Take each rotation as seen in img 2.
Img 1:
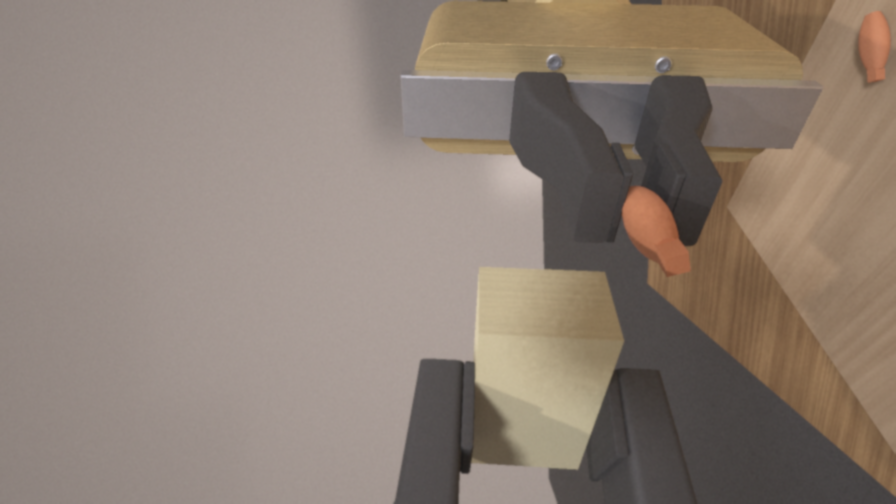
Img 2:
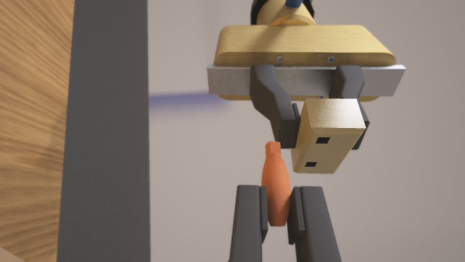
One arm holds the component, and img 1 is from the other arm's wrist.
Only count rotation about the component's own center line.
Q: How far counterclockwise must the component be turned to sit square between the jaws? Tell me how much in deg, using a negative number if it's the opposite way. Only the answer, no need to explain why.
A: 20
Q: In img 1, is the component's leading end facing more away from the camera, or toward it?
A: toward
